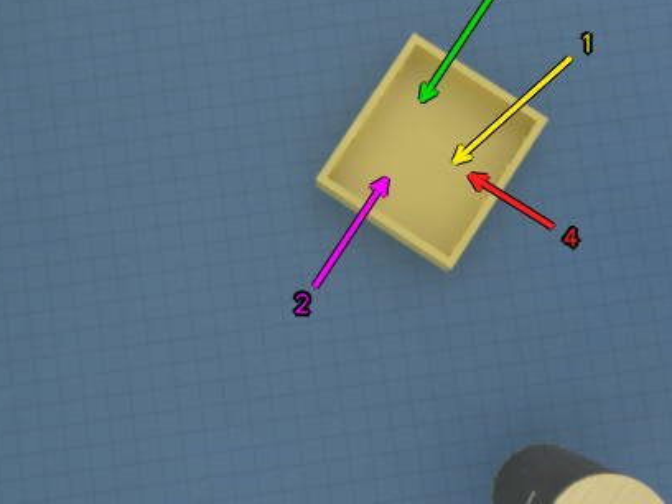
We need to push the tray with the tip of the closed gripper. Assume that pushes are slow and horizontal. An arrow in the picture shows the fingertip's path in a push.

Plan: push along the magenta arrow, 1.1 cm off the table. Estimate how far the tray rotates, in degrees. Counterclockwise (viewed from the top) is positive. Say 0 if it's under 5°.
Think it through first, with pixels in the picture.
The push goes from (315, 285) to (385, 179).
In the picture, it goes mostly up.
The center of mass is at (429, 154).
The push's line passes left of the center of mass.
Pushing up, left of the center of mass, turns it clockwise.
Answer: -10
